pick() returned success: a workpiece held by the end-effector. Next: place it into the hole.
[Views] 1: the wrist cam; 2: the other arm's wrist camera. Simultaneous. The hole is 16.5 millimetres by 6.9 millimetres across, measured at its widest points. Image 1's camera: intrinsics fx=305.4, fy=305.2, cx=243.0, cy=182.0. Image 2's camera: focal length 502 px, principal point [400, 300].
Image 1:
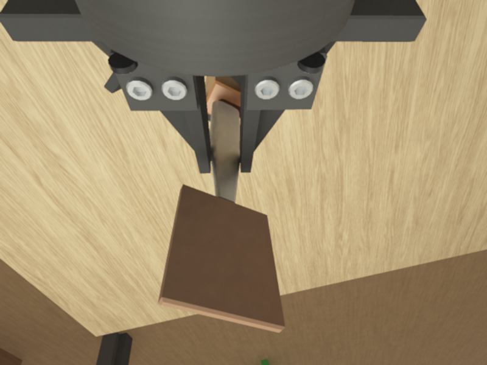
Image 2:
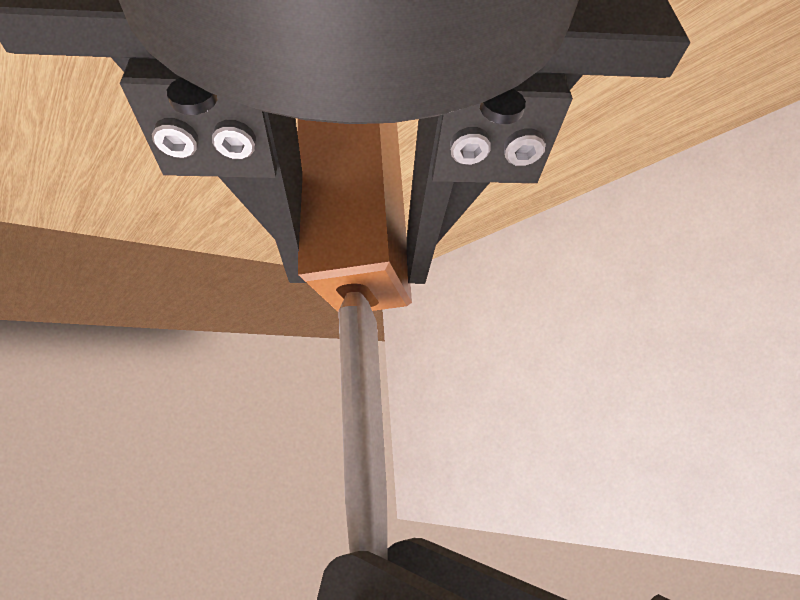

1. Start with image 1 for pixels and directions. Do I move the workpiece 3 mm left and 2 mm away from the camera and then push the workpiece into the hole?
No. That move goes the wrong way. Shift the workpiece 3 mm right and 2 mm away from the camera. Then slide it straight in.
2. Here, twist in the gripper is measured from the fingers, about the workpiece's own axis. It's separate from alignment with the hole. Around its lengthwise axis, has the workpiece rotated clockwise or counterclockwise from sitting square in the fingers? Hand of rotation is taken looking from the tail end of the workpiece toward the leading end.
clockwise
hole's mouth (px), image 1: [230, 108]
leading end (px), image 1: [225, 106]
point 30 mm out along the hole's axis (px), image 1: [231, 134]
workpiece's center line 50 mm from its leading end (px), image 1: [225, 154]
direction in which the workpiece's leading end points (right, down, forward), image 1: [-0.05, -0.59, 0.80]
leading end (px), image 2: [357, 298]
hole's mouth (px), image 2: [358, 296]
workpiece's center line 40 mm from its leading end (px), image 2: [367, 499]
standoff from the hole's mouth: 2 mm
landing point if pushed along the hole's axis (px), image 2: [357, 291]
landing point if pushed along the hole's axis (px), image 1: [225, 105]
